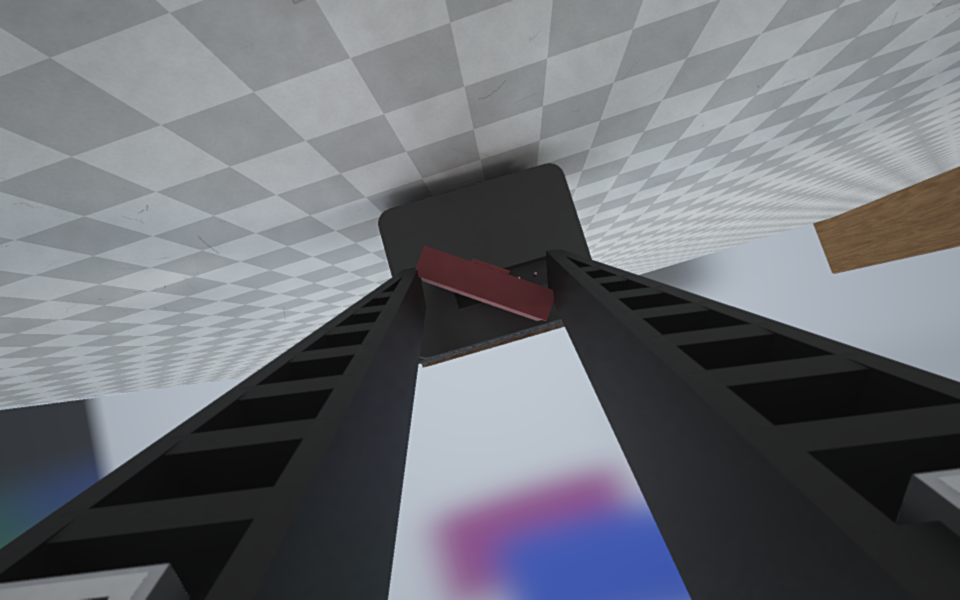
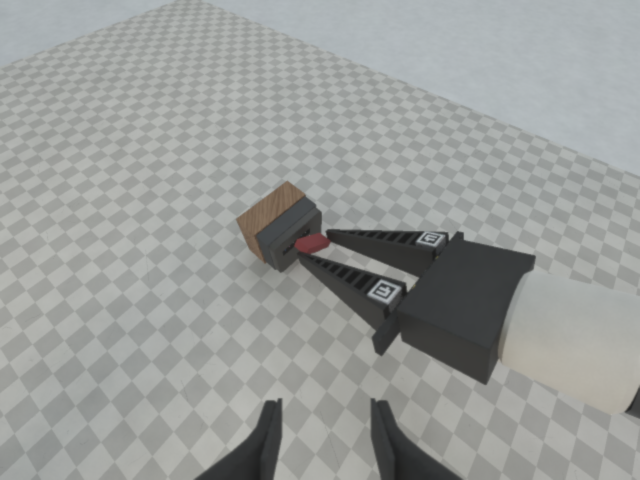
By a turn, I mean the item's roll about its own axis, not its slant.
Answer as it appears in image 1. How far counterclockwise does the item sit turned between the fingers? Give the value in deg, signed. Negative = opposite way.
-26.4
